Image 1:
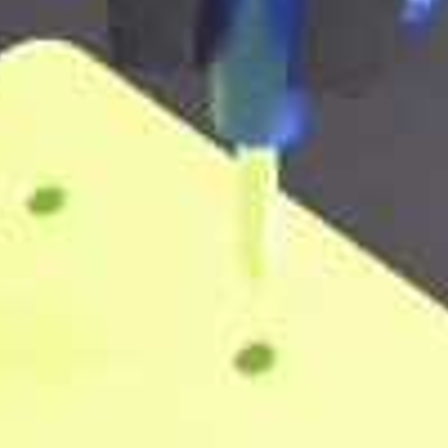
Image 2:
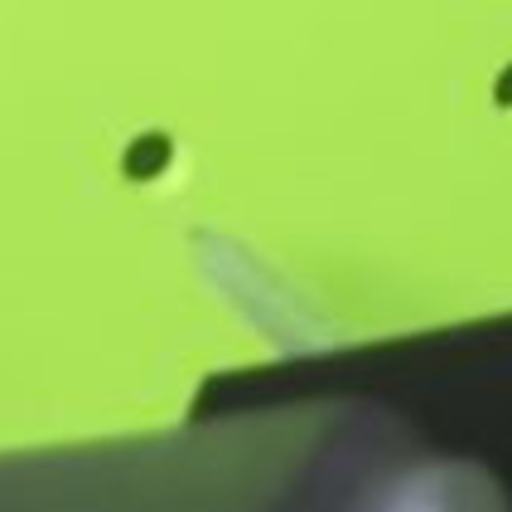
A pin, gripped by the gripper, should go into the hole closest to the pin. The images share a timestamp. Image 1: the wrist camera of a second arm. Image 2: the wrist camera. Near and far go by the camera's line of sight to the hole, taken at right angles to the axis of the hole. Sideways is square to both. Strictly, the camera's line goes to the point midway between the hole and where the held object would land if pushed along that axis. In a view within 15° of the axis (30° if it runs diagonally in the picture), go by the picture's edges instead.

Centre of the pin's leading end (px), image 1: (254, 290)
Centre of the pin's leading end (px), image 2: (188, 227)
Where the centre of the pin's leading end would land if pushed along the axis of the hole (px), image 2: (138, 177)
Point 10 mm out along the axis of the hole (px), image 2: (216, 222)
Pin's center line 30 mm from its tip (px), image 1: (258, 78)
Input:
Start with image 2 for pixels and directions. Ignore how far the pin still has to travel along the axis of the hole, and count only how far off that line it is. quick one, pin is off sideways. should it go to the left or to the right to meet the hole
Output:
to the right
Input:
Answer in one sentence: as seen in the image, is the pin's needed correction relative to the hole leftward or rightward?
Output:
Its needed correction is rightward.
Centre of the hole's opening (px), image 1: (250, 355)
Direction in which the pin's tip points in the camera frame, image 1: [-0.04, 0.68, 0.73]
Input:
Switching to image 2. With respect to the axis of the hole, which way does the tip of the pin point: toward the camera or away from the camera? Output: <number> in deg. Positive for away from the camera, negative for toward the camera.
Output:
0
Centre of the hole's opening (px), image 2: (155, 163)
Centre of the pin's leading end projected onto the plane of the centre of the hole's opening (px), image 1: (253, 342)
